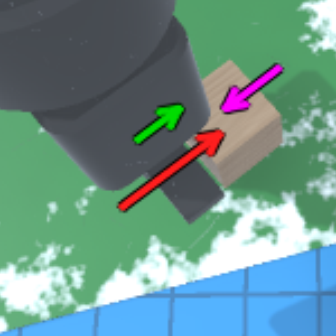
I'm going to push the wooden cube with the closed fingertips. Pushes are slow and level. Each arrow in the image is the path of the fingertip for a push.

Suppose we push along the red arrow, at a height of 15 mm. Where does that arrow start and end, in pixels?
From (122, 206) to (219, 134)

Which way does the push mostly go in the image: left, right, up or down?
right

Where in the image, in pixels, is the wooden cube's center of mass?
(227, 125)

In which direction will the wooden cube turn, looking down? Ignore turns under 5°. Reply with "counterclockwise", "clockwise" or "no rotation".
no rotation
